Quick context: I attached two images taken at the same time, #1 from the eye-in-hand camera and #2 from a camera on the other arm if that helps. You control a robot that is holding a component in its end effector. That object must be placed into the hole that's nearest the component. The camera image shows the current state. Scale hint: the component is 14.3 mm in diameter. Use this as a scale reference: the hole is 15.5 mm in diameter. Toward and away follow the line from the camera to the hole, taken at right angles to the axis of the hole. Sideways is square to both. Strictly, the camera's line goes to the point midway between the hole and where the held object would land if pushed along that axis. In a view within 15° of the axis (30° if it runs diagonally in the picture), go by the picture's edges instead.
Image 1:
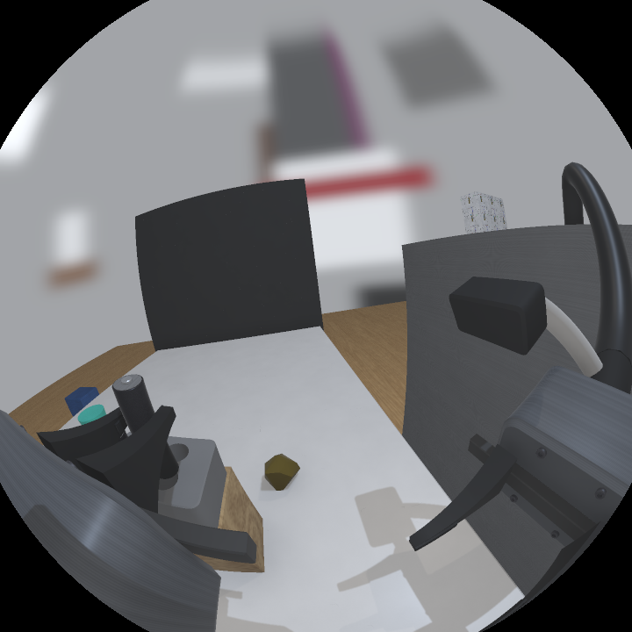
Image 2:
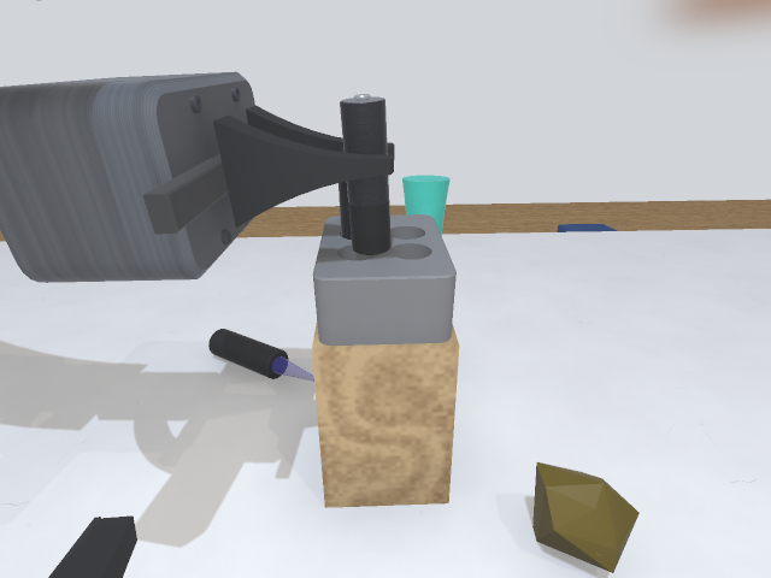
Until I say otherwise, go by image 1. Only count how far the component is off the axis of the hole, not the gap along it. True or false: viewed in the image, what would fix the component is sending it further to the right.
False

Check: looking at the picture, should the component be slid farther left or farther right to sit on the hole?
Farther left

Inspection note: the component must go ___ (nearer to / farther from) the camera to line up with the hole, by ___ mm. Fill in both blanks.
Nearer to, 3.5 mm

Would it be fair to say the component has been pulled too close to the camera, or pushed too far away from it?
pushed

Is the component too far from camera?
Yes

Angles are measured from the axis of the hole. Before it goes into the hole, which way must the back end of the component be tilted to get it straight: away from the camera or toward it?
The back end must be tilted 3° away from the camera.

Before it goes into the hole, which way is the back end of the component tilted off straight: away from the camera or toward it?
The back end is tilted 3° toward the camera.
